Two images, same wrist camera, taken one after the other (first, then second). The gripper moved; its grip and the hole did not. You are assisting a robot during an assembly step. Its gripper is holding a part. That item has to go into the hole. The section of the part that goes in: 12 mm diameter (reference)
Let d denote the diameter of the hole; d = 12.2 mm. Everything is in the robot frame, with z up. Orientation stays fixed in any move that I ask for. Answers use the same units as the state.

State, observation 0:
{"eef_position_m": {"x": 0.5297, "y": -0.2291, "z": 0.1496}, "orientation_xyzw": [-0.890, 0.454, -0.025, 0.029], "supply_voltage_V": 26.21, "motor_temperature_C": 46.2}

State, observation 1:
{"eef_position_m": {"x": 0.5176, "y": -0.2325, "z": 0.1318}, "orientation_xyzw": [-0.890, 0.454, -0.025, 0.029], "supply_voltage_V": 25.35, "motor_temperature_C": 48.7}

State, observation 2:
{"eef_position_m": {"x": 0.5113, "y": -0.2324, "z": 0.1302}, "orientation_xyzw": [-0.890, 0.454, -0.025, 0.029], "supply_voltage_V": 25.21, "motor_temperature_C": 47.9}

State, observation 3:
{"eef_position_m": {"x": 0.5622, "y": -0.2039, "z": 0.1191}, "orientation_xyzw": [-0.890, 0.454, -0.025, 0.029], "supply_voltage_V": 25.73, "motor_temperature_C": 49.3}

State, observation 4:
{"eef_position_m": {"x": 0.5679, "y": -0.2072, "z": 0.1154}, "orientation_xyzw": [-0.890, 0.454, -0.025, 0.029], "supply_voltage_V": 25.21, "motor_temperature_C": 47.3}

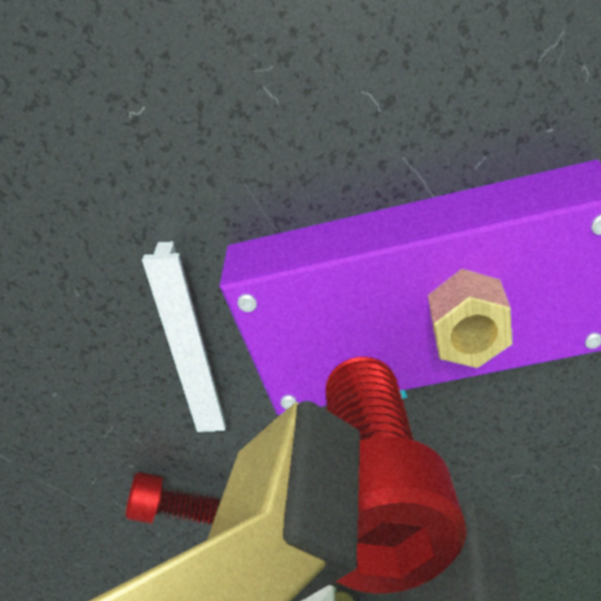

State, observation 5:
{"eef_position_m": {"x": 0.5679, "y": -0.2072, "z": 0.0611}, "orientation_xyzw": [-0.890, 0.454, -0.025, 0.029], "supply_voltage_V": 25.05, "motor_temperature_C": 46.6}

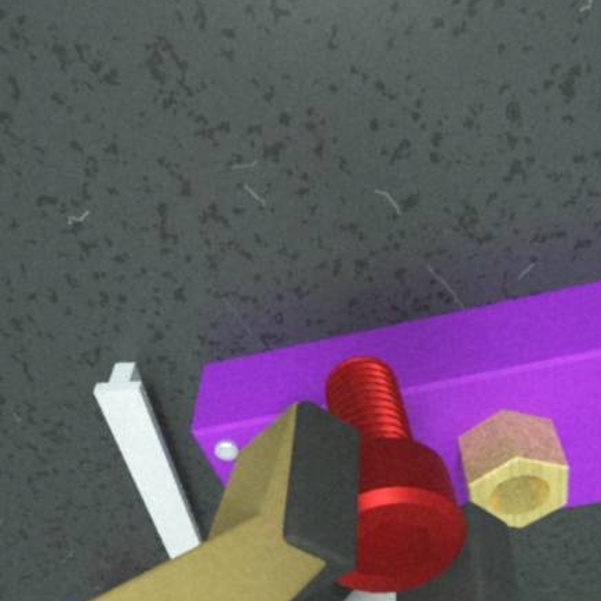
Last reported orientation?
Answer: [-0.890, 0.454, -0.025, 0.029]
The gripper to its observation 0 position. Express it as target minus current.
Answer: {"x": -0.0382, "y": -0.0219, "z": 0.0885}
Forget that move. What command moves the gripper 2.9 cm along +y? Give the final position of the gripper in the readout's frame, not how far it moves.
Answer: {"x": 0.5679, "y": -0.1782, "z": 0.0611}
